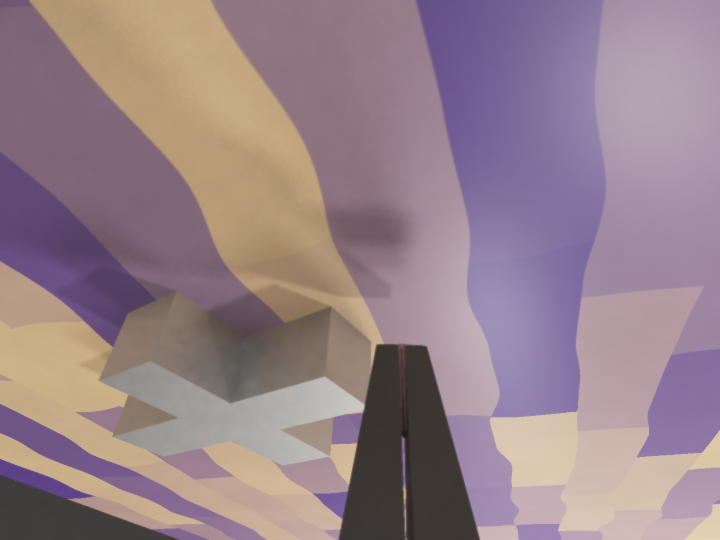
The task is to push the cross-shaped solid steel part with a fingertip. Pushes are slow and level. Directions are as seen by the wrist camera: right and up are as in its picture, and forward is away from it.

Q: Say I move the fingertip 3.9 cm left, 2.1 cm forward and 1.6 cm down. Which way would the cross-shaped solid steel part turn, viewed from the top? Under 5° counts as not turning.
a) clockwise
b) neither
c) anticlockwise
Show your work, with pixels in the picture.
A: The push goes from [400, 348] to [278, 386].
In the picture, it goes mostly left.
The center of mass is at [237, 390]. Projected to the push's height, it's at [235, 398].
The push's line passes through the center of mass.
Pushing left, through the center of mass, slides it with almost no turn.
Answer: b
